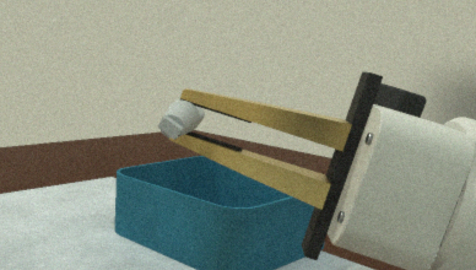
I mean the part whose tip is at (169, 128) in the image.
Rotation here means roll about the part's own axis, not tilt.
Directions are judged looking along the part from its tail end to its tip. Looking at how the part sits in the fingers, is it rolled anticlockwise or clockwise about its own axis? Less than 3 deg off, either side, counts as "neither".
Anticlockwise

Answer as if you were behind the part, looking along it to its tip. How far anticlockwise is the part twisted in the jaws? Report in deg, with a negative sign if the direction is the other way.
18

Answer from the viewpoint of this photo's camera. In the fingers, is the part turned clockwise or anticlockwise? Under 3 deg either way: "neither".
Clockwise

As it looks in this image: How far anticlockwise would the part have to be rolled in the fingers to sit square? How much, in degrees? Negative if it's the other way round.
18
